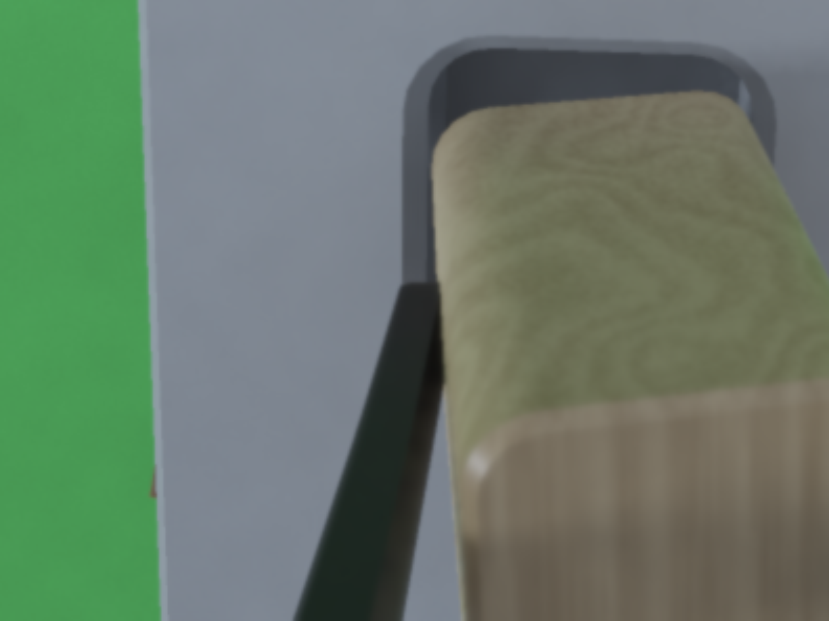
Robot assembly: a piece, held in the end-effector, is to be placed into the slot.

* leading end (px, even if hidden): (595, 239)
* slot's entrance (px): (587, 209)
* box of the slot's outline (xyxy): [423, 54, 758, 356]
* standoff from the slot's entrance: 4 mm
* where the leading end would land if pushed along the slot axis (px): (596, 214)
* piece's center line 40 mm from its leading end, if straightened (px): (581, 555)

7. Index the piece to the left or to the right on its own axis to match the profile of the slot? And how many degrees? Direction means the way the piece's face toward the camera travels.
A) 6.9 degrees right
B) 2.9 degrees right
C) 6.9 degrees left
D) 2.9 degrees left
B

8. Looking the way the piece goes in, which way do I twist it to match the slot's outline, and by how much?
Clockwise, 2.9°

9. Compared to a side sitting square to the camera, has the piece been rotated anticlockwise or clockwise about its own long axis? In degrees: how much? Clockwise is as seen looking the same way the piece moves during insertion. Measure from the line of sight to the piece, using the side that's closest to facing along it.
clockwise, 12.3 degrees

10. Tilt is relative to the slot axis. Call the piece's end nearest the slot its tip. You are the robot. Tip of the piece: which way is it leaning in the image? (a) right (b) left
b

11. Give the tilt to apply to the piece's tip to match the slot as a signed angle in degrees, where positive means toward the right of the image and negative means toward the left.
+8.9°
